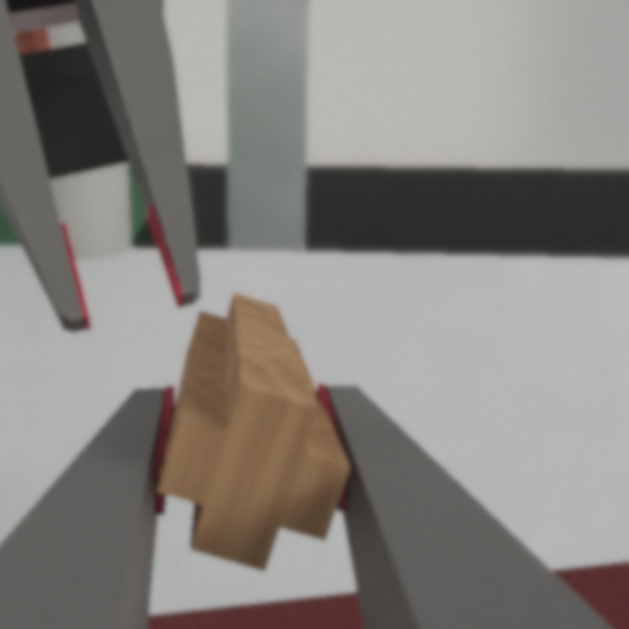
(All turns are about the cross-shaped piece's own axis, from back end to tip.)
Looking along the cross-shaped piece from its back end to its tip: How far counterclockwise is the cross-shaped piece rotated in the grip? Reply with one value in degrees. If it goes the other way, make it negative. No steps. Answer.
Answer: -17.8

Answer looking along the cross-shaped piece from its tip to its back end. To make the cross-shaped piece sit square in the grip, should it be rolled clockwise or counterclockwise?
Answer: Clockwise

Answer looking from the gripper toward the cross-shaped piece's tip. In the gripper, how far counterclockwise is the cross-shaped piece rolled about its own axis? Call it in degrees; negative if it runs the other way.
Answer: -17.8
